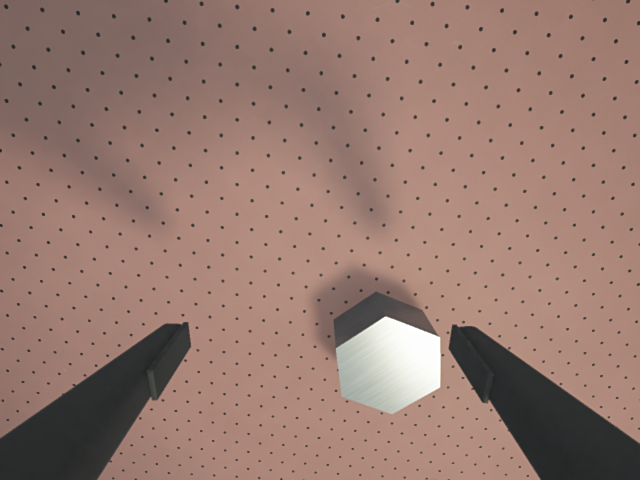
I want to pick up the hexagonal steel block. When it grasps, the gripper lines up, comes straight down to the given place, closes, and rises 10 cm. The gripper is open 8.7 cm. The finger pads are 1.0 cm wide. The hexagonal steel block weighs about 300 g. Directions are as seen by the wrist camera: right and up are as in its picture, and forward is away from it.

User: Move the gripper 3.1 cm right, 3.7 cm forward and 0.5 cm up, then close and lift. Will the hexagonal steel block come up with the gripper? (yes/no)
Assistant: no

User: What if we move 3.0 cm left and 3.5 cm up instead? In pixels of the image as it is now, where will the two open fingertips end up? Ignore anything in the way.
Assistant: (99, 229) and (359, 232)

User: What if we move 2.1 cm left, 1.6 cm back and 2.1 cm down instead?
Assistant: (93, 424) and (398, 427)

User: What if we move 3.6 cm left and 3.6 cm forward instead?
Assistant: (144, 309) and (337, 311)

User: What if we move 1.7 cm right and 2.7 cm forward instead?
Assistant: (256, 315) and (464, 317)
